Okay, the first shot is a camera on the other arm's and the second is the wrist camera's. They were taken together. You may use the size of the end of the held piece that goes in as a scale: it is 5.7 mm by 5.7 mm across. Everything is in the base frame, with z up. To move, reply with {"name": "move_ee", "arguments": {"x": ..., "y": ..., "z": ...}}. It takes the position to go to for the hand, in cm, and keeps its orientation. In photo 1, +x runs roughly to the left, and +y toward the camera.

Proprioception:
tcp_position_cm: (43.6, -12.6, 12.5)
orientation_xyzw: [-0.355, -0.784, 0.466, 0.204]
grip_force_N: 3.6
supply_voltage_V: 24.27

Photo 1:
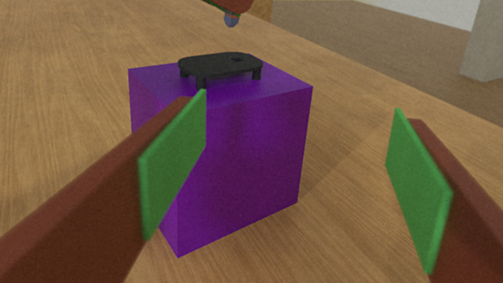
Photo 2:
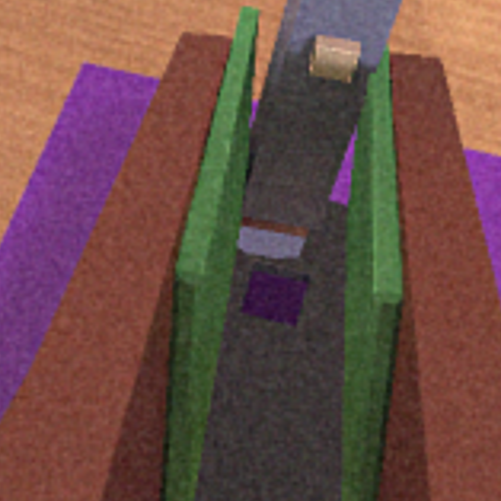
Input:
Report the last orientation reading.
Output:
[-0.355, -0.784, 0.466, 0.204]
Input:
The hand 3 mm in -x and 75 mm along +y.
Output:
{"name": "move_ee", "arguments": {"x": 43.3, "y": -5.1, "z": 12.5}}
